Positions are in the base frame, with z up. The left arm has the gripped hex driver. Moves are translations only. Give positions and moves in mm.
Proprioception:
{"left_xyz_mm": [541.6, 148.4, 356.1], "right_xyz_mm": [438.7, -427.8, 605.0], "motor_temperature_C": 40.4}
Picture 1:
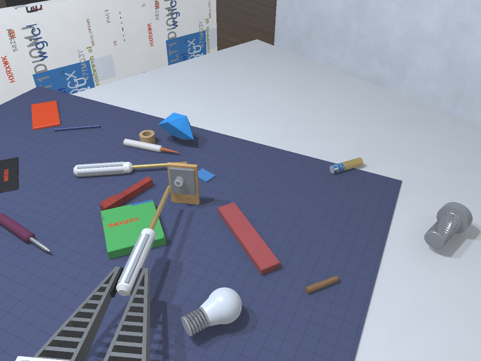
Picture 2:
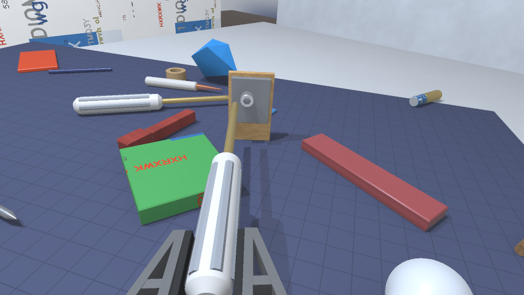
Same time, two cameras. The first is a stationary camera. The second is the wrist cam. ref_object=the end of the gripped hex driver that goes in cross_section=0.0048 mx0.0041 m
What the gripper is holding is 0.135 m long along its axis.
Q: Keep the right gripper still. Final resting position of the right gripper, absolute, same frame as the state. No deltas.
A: [438.7, -427.8, 605.0]
